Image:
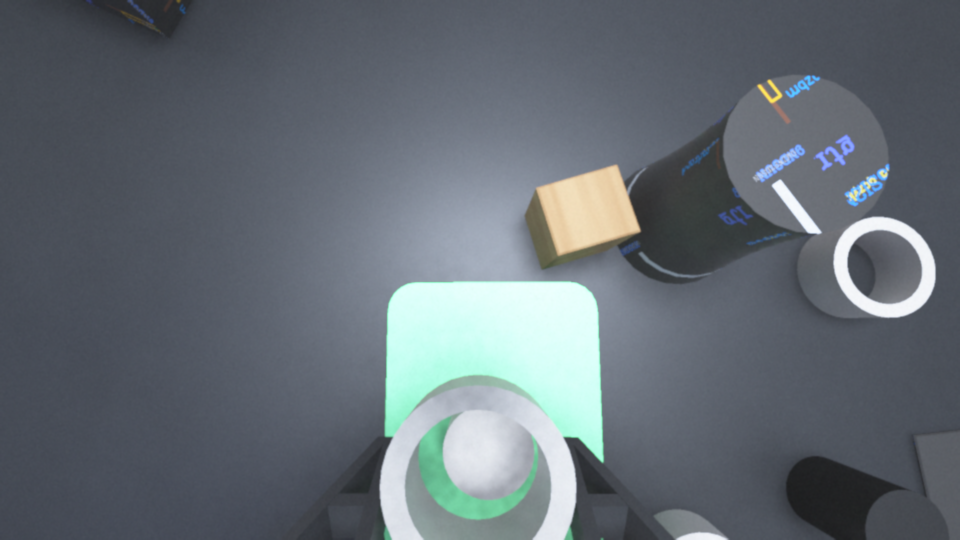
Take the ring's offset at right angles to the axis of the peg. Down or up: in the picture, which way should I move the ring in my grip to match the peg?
down

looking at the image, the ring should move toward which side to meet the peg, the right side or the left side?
the right side

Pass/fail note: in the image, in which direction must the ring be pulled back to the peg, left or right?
Right

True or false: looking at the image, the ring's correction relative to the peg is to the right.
True
